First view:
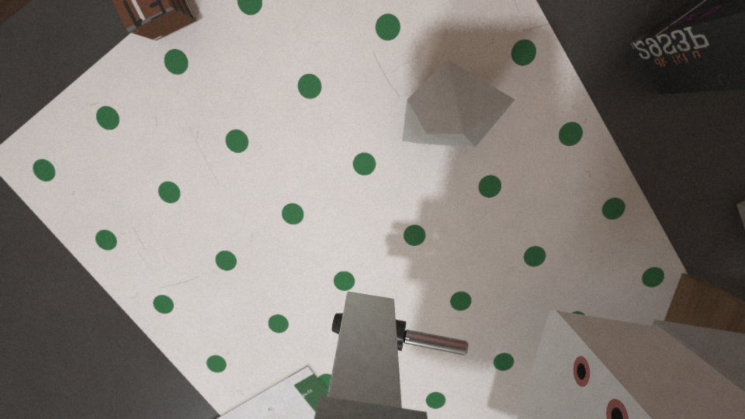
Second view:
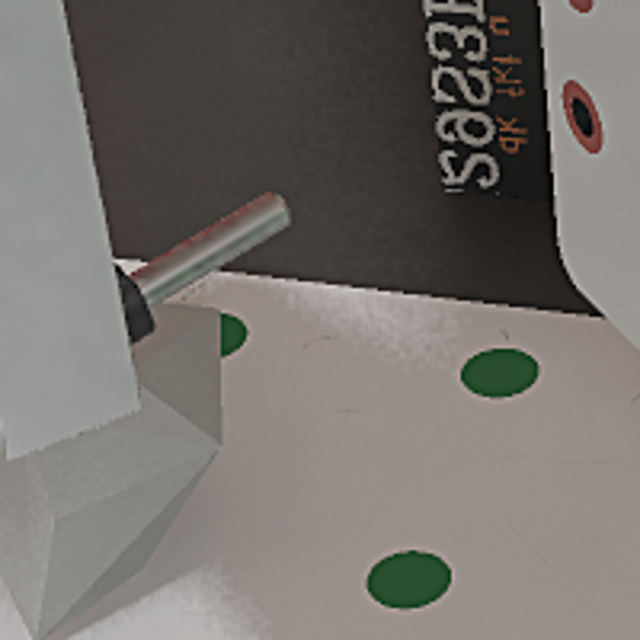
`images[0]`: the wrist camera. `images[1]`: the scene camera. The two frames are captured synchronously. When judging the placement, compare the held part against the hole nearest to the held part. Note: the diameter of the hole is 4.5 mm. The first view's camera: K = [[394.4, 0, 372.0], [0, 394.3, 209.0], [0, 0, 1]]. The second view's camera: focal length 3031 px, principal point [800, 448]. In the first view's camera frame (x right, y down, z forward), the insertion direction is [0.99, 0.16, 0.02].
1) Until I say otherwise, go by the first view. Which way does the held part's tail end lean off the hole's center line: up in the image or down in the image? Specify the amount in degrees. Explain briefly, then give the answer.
Tip at [467, 348]
30 mm back along its center line: [363, 328]
If it were straight, that would be at [361, 331]
The difference has a component of 4.2 px up in the image
At about 3.66 px/mm, that's 4.2 / 3.66 = 1.1 mm
Its tail end leans asin(1.1 / 30) = 2° that way, so its tip points down in the image
Final answer: up, 2 degrees

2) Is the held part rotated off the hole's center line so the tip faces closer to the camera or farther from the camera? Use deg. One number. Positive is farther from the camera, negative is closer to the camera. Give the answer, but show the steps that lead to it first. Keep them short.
If it were straight, the held part would be seen about 73° from end-on
It's seen about 84° from end-on
Its tail end leans 84 - 73 = 11° farther from the camera, so its tip points closer to the camera
Final answer: -11

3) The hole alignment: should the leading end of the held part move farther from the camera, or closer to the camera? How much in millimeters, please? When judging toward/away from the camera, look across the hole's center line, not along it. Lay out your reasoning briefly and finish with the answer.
The first view: tip at [467, 348], hole at [581, 371]
The second view: tip at [283, 205], hole at [582, 117]
Let g be the gap along the axis, d the offset away from the first view's camera, and s the offset downward in the first view
s ≈ -1.3 mm
In the first view it looks 28.2 mm out along the axis: 0.86 g + 0.5 d = 28.2
In the second view it looks -2.4 mm across the axis (down is positive): 0.99 d + 0.11 s = -2.4
Solving: g = 34.1 mm, d = -2.3 mm
Final answer: farther, 2.3 mm

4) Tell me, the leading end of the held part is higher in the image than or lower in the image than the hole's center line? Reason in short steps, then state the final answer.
Tip at [467, 348], hole at [581, 371]
Gap along the axis ≈ 34.0 mm
Pushed straight in, it lands at [585, 367]
Its miss has a component of 5.0 px up in the image
Scale that way ≈ 3.74 px/mm
Offset = 5.0 / 3.74 = 1.3 mm
Final answer: higher
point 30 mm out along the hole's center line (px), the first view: [478, 355]
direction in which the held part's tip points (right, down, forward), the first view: [0.98, 0.14, -0.16]
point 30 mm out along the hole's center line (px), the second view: [330, 213]
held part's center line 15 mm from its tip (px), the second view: [157, 280]
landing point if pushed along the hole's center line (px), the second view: [570, 97]

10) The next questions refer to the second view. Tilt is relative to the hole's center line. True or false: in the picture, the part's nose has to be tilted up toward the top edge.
False

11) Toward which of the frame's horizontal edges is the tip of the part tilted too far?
Toward the top edge
